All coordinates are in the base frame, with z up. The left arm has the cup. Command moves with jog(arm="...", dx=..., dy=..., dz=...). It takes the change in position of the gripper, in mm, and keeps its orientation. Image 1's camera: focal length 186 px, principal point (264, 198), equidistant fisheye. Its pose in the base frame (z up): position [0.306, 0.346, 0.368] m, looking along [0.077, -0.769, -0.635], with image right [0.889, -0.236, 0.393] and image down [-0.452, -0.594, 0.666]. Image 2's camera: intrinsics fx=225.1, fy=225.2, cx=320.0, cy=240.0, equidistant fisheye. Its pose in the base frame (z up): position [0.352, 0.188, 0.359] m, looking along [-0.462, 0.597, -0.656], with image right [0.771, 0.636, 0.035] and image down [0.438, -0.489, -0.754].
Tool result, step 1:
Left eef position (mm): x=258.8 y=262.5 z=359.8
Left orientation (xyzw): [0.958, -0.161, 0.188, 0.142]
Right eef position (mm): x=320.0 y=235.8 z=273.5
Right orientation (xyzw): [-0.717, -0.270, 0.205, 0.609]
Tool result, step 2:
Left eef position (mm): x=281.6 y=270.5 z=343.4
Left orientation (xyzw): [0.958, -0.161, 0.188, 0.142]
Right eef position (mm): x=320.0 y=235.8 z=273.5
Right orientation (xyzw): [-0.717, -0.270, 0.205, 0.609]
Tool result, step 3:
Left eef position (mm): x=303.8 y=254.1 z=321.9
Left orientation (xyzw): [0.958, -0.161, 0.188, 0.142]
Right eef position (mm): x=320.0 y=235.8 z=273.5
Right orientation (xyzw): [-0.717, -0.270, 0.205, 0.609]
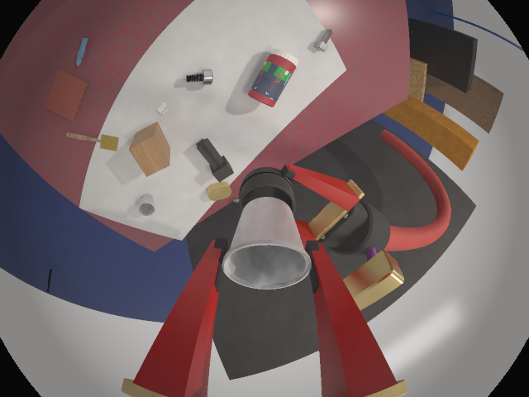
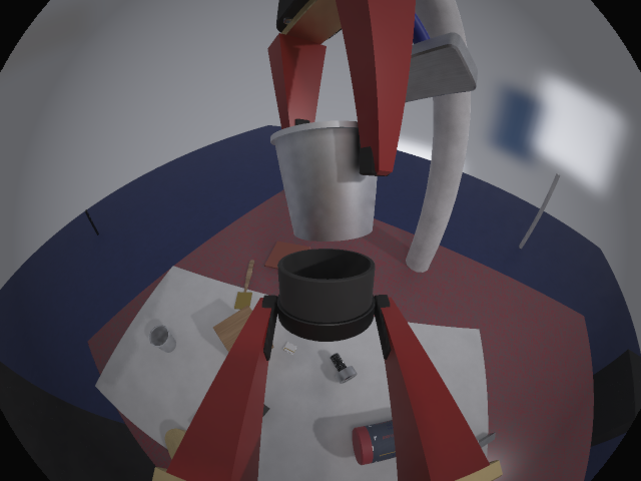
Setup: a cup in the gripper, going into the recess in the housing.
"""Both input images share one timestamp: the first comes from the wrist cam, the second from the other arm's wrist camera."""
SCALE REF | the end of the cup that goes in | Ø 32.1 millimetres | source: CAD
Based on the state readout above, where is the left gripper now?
x=303.8 y=254.1 z=321.9
